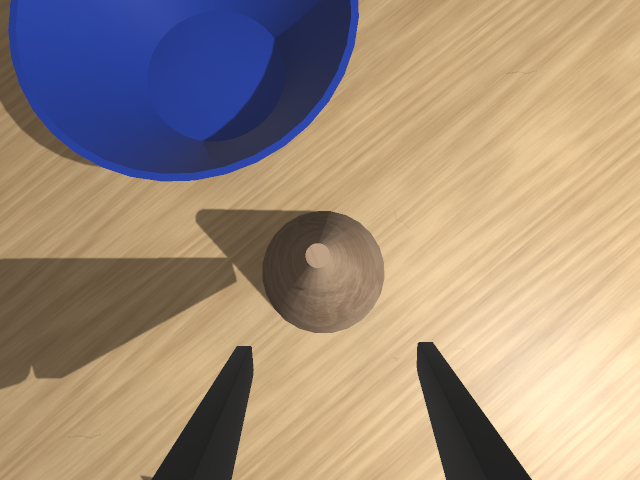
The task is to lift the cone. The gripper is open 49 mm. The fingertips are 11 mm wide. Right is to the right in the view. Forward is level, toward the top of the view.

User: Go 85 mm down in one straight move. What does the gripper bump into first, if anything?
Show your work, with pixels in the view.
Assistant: Path of the gripper's tip: [334, 356] to [333, 334]
Height above the table: 114 mm to 29 mm
Nothing is in the way.
Answer: Nothing
